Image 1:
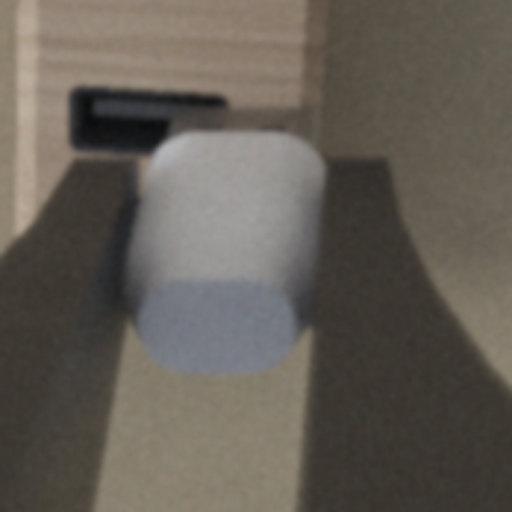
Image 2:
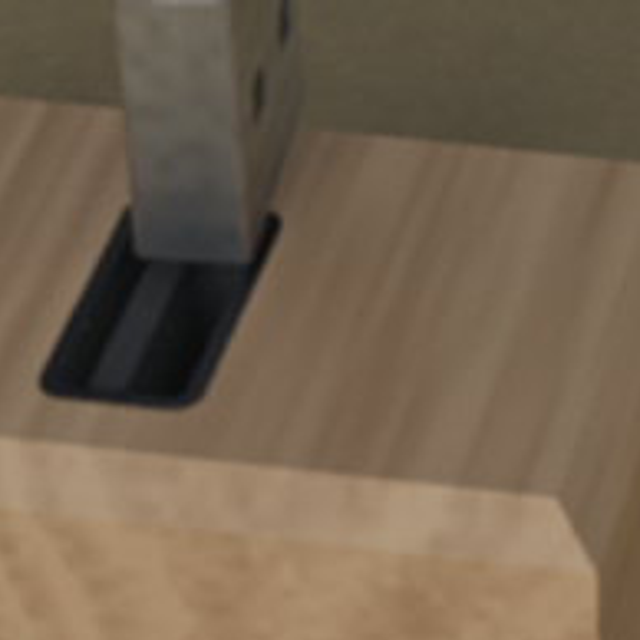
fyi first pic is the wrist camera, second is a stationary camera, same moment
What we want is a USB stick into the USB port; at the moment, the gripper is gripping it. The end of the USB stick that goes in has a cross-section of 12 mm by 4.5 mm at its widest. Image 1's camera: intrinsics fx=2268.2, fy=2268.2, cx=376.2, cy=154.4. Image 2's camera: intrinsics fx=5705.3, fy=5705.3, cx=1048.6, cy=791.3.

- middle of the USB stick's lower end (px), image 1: (245, 130)
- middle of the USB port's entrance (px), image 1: (148, 123)
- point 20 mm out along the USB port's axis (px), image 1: (124, 216)
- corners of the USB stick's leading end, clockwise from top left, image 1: (175, 106), (315, 106), (316, 155), (176, 155)
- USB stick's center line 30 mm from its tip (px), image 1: (224, 279)
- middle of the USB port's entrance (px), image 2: (162, 302)
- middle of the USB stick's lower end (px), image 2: (222, 180)
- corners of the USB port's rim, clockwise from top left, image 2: (143, 207), (267, 220), (182, 401), (53, 387)
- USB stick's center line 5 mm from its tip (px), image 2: (213, 69)
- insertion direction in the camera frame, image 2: [-0.03, 0.78, 0.62]
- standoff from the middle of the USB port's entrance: 0.1 mm
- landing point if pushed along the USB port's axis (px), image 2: (222, 183)
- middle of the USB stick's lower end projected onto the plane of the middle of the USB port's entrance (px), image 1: (246, 130)
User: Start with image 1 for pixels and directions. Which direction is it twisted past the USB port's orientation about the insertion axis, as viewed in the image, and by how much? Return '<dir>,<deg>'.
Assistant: counterclockwise,4
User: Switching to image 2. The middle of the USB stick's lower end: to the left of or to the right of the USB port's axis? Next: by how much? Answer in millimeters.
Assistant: right, 2.6 mm
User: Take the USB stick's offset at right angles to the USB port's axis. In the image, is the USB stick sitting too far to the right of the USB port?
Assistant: Yes
